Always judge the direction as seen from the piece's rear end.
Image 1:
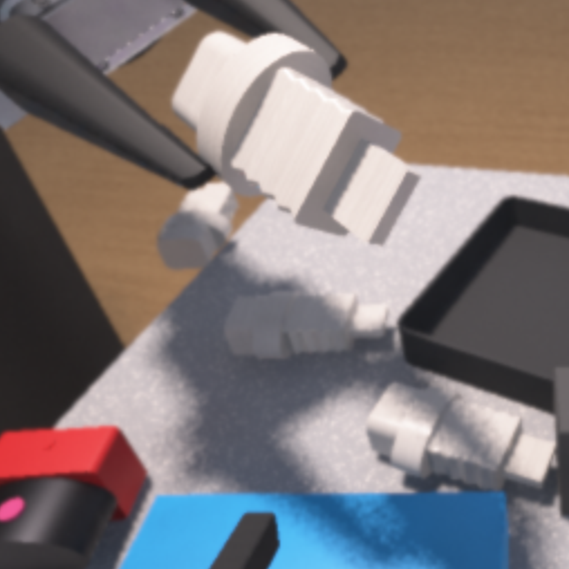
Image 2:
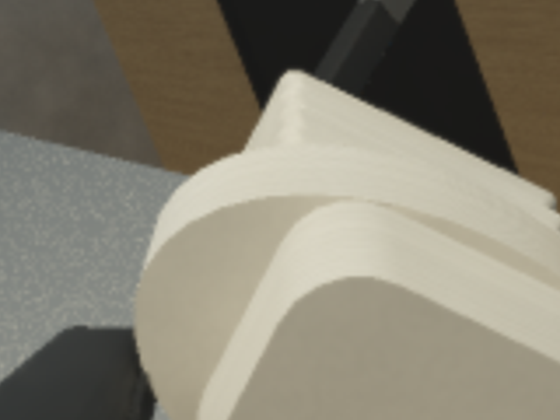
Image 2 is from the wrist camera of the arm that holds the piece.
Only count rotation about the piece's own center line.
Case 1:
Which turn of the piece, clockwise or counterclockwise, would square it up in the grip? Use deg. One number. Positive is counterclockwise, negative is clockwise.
27
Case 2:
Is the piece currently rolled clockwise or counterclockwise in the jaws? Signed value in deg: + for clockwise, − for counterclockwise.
27
